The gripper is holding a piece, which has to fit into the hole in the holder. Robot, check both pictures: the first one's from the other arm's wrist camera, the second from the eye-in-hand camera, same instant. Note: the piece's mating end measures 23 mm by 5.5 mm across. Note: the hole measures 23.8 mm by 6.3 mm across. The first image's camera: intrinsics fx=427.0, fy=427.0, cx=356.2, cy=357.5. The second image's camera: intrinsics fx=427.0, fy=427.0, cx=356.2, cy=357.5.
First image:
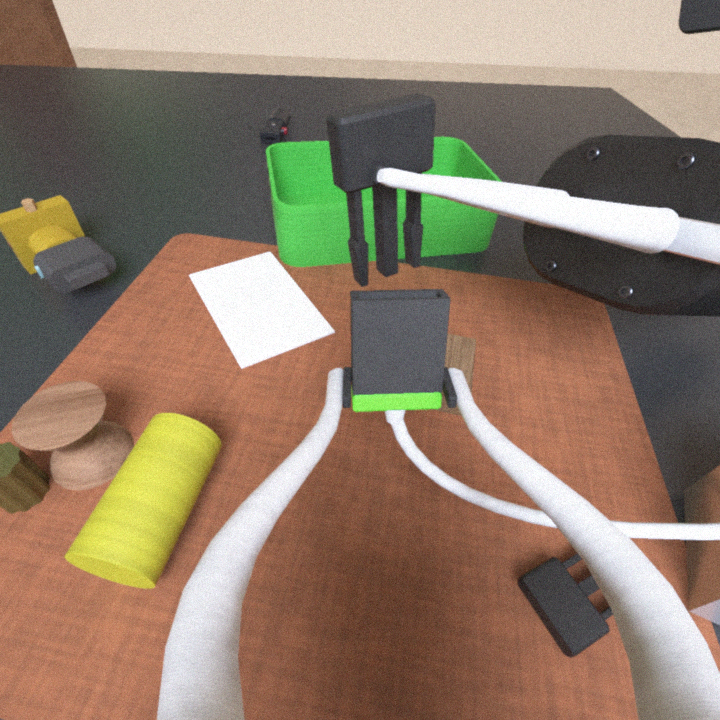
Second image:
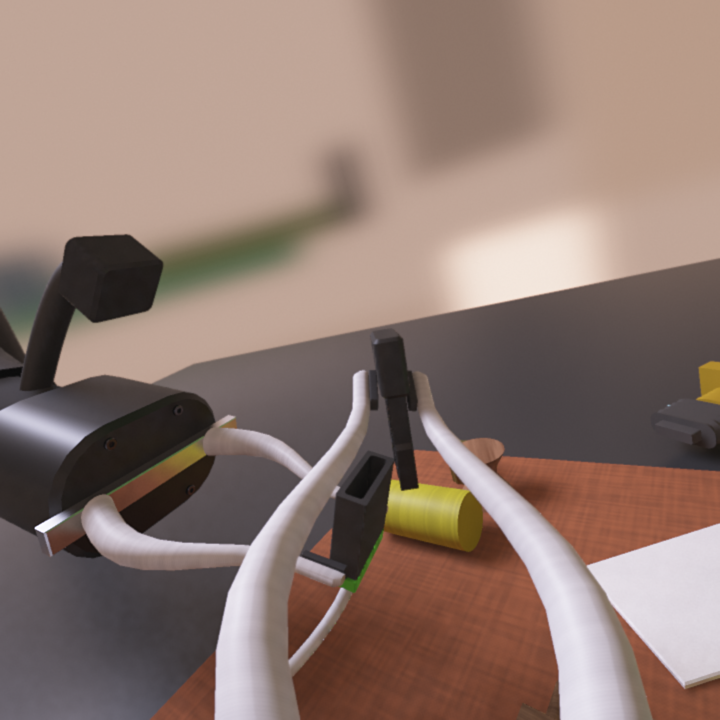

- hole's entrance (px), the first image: (399, 294)
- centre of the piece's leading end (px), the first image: (387, 272)
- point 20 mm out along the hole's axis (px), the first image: (401, 222)
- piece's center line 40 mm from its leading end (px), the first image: (382, 132)
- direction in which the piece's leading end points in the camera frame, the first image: [0.08, 0.73, 0.68]
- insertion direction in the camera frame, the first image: [0.01, 0.91, 0.42]
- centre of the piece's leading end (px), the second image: (406, 474)
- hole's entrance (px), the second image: (367, 475)
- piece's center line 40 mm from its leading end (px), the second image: (387, 352)
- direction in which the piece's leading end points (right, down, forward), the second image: [0.16, 0.97, 0.16]
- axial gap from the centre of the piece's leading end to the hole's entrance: 3.5 mm
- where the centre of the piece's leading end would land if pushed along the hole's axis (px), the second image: (404, 483)
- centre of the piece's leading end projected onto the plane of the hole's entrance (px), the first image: (387, 283)

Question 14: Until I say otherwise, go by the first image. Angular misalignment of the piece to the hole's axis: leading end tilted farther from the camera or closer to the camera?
farther

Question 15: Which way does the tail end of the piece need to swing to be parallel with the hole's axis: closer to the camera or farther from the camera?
farther

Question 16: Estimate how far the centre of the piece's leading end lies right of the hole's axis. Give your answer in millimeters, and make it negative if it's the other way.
-3.7

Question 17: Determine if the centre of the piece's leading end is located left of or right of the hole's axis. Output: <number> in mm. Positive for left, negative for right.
+3.7

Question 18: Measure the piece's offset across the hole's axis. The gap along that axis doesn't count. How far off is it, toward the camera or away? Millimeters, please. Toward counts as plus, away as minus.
-11.8 mm

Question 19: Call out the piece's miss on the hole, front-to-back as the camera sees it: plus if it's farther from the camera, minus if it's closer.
+11.8 mm

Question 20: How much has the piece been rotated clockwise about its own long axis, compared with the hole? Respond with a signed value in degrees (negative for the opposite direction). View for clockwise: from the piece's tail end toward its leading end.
-23

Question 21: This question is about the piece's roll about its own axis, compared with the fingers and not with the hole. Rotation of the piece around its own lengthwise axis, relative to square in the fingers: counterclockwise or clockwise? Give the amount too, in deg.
0 degrees

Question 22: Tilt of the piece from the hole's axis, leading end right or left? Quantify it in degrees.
right, 3 degrees

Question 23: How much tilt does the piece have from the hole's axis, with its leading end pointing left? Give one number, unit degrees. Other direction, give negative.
-3

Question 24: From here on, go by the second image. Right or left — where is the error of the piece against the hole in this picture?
Right

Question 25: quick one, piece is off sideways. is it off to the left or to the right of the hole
to the right
